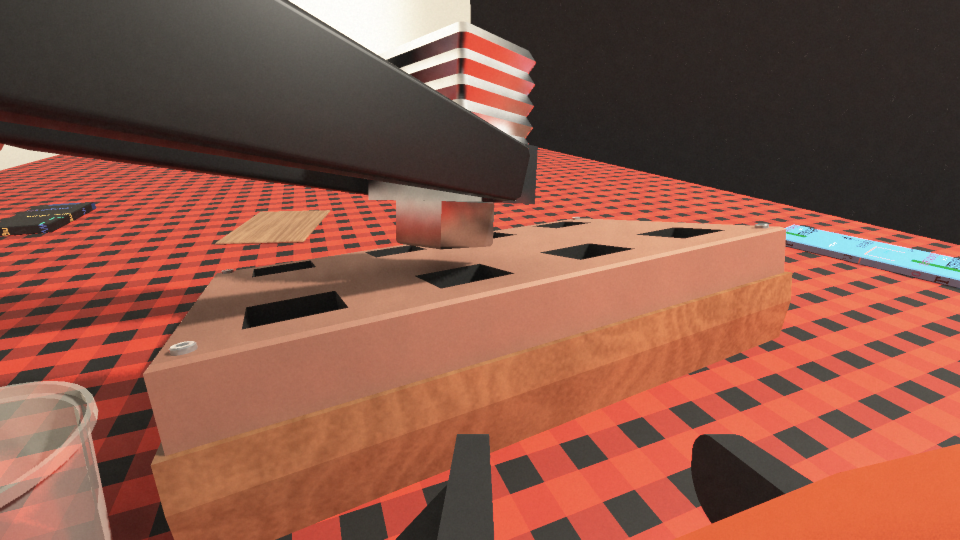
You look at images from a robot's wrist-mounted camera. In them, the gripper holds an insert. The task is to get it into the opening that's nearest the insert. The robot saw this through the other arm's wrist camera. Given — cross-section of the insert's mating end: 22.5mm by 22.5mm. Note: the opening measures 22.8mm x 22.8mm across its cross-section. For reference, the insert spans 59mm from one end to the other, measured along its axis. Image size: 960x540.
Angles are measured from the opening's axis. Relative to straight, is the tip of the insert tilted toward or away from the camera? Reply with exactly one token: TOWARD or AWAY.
TOWARD
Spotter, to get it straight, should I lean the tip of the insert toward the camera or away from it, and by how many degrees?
Away from the camera, 3°
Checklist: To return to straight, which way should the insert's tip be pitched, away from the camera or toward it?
The tip should be pitched 3° away from the camera.
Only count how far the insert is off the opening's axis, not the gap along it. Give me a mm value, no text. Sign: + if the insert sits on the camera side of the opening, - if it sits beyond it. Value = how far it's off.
-15.1
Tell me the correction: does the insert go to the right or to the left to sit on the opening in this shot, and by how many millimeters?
To the right, 4.6 millimeters
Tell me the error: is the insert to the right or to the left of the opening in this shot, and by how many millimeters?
To the left, 4.6 millimeters
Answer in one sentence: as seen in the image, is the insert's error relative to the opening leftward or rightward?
Its error is leftward.
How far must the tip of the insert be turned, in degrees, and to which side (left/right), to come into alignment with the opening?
8 degrees, right
